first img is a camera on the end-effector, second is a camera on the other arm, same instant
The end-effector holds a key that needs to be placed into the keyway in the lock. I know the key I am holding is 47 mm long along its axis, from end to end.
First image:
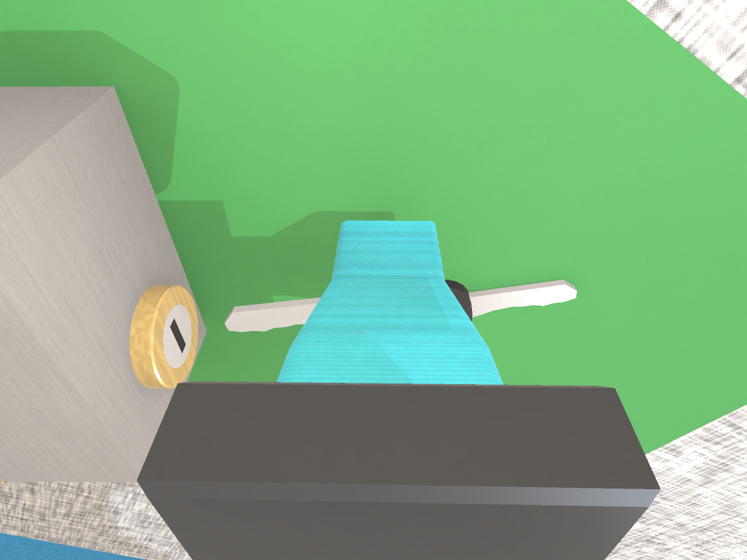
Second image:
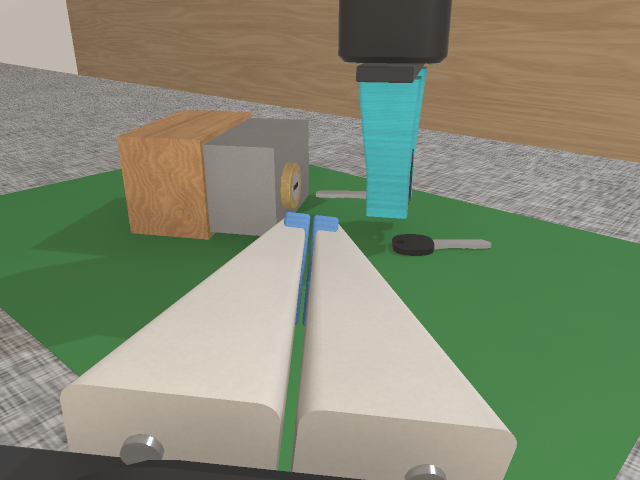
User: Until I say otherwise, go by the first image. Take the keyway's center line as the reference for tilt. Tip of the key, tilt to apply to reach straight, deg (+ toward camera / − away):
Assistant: 6.4°
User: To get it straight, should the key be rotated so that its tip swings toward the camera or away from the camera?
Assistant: Toward the camera
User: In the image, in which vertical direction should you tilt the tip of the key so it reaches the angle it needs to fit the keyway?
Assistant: Up
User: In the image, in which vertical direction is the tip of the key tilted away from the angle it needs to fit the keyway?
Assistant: Down
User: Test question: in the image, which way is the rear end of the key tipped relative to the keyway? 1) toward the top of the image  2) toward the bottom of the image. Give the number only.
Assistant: 1
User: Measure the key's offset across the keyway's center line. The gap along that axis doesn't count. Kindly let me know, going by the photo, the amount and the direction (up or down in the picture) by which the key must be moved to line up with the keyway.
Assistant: Down, 3 mm
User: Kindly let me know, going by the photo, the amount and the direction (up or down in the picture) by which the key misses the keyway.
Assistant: Up, 3 mm
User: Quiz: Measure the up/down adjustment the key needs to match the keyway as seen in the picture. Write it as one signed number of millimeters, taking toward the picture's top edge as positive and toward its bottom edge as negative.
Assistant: -3 mm
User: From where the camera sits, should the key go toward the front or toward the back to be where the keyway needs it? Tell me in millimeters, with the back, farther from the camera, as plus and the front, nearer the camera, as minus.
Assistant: -2 mm
